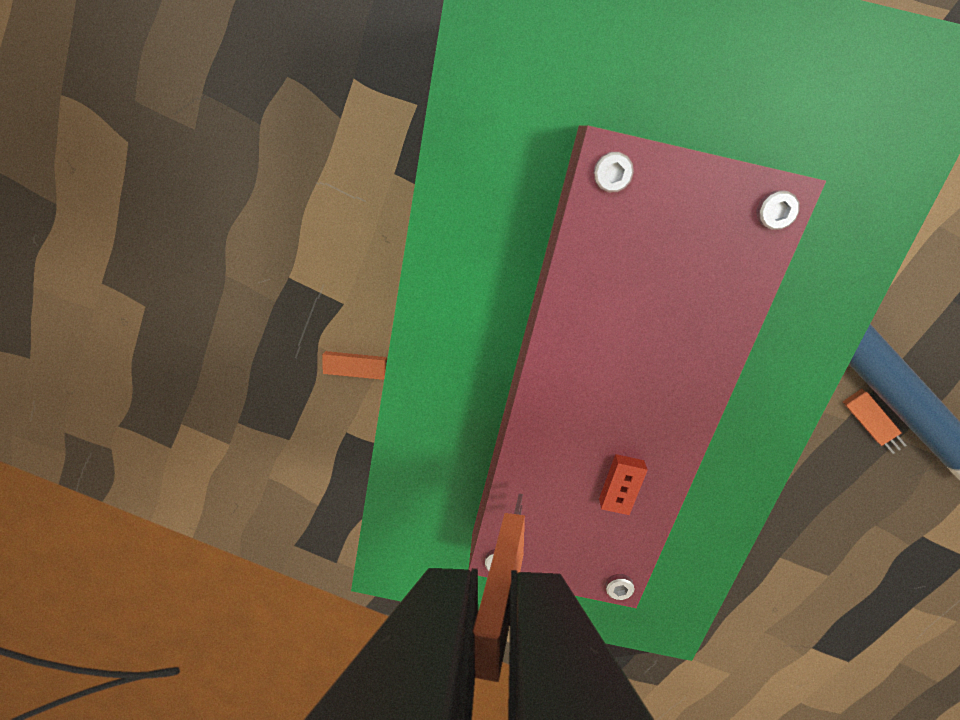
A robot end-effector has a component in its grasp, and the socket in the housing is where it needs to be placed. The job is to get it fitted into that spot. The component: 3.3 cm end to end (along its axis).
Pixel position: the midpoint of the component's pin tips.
(520, 506)

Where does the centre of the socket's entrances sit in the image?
(624, 489)

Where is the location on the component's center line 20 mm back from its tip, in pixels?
(502, 584)

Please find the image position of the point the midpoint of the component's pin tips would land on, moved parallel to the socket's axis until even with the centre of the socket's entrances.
(520, 502)

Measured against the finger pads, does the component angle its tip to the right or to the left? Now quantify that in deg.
8 degrees right

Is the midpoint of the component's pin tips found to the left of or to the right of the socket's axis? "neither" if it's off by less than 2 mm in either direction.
Left

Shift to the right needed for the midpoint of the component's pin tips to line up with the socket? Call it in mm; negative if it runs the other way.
19.6

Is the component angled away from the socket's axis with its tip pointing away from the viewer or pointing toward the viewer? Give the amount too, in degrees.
2 degrees away

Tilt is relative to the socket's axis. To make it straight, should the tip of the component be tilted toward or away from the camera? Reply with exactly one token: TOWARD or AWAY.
TOWARD

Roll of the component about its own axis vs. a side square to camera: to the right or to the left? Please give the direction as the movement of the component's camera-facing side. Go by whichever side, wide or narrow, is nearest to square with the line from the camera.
Left

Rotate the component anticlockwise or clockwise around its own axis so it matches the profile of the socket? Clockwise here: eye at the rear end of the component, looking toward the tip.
Clockwise

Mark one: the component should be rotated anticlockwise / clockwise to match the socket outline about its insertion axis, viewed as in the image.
clockwise

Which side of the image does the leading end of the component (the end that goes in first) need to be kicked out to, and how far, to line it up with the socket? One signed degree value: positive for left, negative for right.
8°

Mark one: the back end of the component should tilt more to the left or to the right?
right

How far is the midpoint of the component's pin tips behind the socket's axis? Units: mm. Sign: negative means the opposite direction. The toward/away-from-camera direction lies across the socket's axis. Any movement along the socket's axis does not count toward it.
0.1
